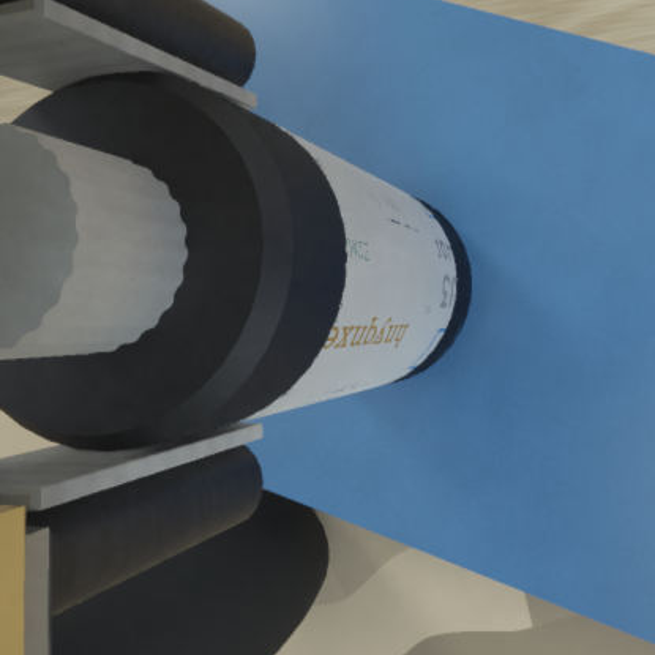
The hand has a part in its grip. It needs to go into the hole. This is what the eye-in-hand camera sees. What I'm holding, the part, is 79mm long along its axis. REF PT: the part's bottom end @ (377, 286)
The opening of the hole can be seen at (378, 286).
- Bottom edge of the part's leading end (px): (365, 373)
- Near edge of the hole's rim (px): (471, 297)
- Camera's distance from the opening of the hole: 13.8 cm
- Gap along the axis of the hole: 2.1 mm
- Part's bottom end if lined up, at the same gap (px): (373, 285)
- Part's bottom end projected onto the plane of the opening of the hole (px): (381, 287)

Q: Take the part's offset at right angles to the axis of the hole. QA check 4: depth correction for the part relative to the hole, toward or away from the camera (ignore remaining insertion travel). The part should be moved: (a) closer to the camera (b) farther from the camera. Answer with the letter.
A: b

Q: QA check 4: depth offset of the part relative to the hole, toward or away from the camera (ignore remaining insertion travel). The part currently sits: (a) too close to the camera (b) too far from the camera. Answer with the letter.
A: a
